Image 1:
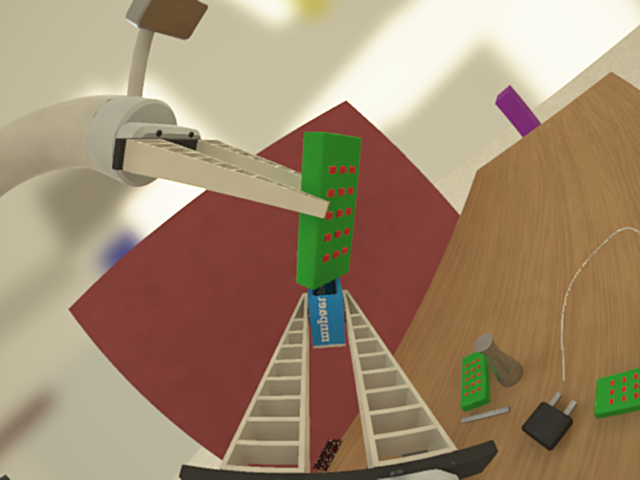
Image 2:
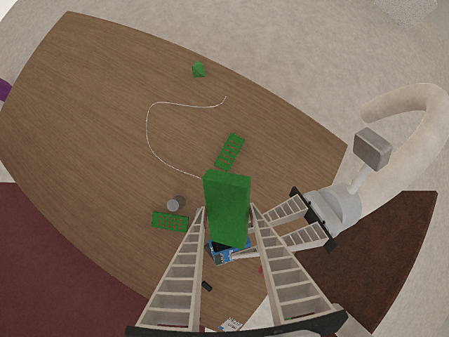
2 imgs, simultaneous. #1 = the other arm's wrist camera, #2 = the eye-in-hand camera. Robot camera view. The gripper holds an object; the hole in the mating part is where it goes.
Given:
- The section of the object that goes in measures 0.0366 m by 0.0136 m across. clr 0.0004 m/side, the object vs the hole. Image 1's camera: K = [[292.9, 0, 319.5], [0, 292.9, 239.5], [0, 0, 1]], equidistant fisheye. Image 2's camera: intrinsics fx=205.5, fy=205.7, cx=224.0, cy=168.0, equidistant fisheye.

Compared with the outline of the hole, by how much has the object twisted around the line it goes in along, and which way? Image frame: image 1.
Clockwise, 40°.
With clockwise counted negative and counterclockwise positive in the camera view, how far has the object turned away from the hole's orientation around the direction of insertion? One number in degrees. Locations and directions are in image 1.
-40°
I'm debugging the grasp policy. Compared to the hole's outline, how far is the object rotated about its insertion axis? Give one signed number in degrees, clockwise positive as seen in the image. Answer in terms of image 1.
40°
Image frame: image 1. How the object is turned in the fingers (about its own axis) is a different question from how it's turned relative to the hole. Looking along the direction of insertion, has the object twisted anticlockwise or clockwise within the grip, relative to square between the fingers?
clockwise
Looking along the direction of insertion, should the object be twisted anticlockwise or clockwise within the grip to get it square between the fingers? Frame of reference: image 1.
anticlockwise
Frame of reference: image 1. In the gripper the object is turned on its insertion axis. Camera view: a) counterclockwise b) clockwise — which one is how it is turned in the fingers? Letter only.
b
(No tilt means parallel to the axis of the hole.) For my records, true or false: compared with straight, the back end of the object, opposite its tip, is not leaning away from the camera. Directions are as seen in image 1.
True
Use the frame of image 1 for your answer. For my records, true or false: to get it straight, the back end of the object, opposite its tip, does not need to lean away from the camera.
False
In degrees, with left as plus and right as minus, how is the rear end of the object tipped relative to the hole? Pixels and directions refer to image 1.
-8°
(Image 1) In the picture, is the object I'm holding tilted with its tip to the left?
Yes
